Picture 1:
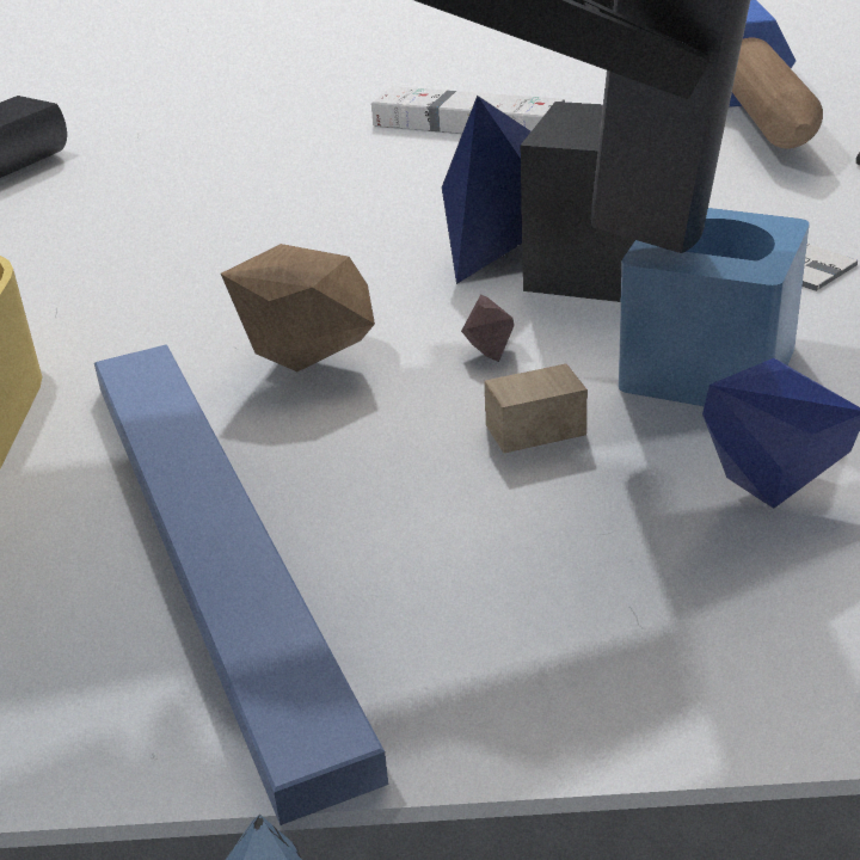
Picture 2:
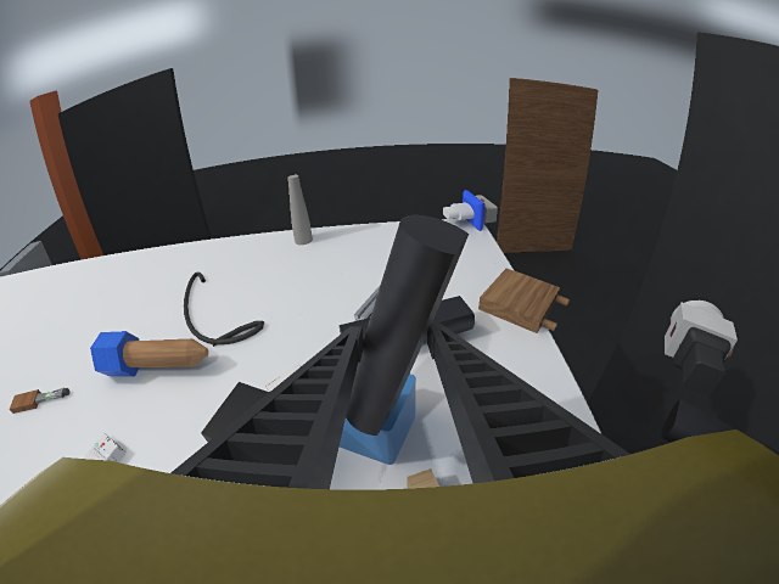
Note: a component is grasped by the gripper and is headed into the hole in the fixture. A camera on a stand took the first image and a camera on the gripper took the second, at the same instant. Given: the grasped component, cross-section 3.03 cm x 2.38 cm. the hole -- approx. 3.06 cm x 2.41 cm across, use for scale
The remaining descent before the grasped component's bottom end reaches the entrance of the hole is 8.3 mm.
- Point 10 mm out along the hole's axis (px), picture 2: [368, 381]
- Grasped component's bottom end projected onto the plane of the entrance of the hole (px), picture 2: [373, 420]

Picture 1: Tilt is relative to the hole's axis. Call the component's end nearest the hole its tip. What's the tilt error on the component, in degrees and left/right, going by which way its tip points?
5° left

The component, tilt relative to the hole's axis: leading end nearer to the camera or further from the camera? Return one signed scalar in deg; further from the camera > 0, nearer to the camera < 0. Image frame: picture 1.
17
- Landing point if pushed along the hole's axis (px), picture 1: [646, 248]
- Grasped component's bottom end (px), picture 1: [647, 220]
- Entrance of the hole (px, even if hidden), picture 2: [370, 392]
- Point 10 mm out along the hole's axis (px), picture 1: [719, 207]
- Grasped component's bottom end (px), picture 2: [372, 411]

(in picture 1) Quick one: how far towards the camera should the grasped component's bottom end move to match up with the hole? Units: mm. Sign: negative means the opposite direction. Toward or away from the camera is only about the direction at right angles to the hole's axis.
-5.6
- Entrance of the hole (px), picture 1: [717, 241]
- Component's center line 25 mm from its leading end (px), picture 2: [384, 380]
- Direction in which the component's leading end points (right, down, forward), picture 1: [0.02, 0.63, 0.78]

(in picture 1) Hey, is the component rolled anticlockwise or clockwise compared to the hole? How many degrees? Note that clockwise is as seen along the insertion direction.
2° clockwise

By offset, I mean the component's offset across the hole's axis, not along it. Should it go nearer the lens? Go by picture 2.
No
